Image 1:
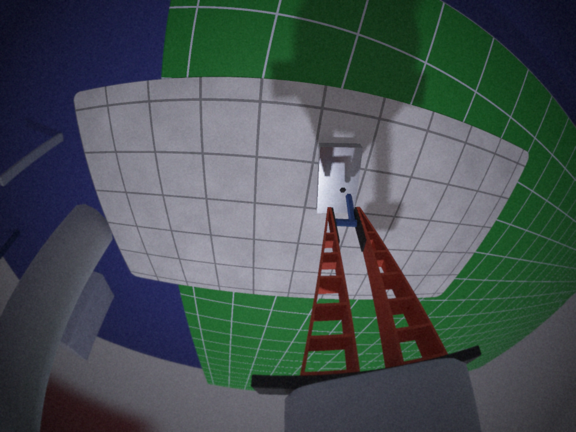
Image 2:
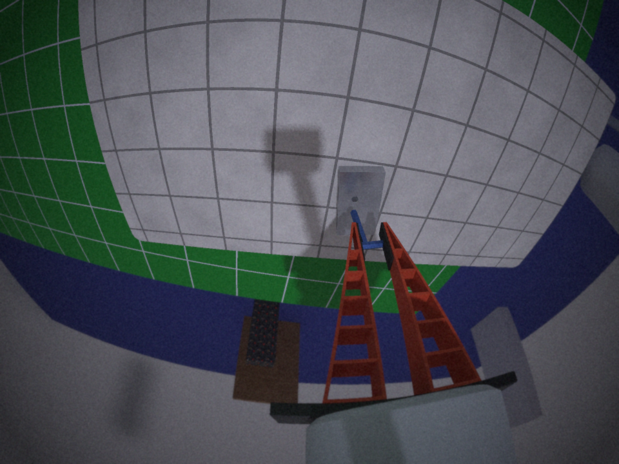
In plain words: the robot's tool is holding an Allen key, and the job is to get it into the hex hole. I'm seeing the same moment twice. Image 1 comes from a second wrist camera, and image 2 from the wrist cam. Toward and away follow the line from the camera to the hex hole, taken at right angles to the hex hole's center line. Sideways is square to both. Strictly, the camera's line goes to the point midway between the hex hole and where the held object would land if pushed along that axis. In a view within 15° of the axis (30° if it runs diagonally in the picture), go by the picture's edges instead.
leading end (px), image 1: (348, 195)
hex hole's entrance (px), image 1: (342, 190)
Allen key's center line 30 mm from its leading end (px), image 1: (352, 218)
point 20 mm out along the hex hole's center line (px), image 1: (347, 203)
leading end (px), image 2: (353, 211)
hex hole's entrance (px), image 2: (354, 199)
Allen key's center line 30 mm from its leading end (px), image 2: (363, 240)
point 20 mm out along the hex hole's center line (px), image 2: (358, 215)
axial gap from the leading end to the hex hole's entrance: 13.0 mm
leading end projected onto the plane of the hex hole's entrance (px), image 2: (351, 201)
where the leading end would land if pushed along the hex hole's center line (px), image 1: (345, 187)
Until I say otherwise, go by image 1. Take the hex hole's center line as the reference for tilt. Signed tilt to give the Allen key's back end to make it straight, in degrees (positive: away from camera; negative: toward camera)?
+3°
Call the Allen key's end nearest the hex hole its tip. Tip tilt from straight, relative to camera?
3° away from the camera.
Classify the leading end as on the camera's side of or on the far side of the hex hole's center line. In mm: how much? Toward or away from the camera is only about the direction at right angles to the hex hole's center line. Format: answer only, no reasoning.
camera's side, 1.4 mm
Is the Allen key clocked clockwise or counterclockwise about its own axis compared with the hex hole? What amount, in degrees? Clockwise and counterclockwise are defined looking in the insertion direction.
Can't tell exactly from this view: probably between 13 degrees clockwise and 30 degrees counterclockwise. A closer look or another angle would help.
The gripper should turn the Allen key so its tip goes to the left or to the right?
So the tip goes to the left.
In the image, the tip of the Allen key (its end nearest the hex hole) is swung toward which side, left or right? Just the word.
right
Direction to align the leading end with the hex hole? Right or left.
left
